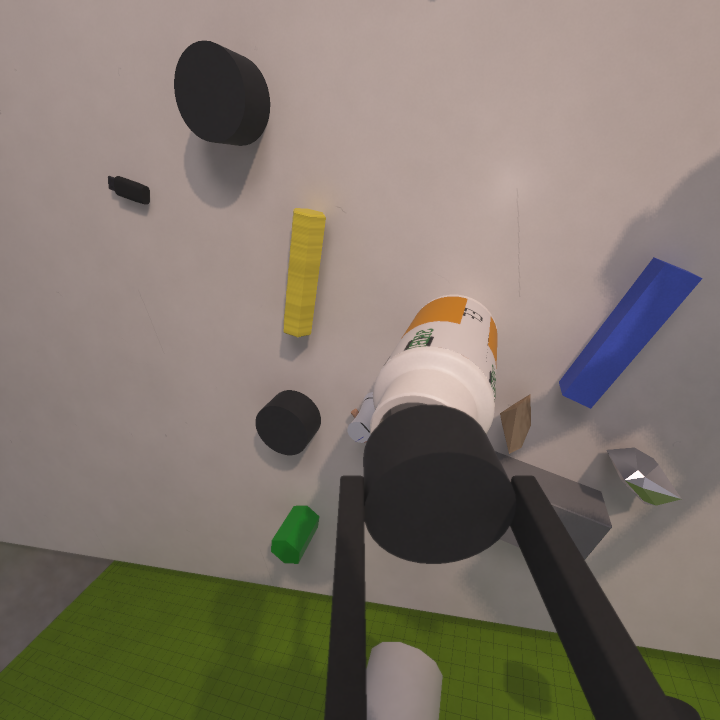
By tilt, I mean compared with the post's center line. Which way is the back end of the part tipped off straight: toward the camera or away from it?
The back end is tipped toward the camera.
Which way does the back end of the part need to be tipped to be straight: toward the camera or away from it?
The back end needs to be tipped away from the camera.
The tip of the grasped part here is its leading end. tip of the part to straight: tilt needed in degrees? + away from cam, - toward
-3.9°
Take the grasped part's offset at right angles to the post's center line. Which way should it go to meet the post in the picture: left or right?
Left
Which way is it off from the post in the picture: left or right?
Right
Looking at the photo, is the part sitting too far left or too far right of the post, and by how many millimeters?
Too far right, 4 mm
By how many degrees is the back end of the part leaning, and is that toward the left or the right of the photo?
18.7°, toward the right.
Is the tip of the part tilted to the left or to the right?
The tip is tilted to the left.
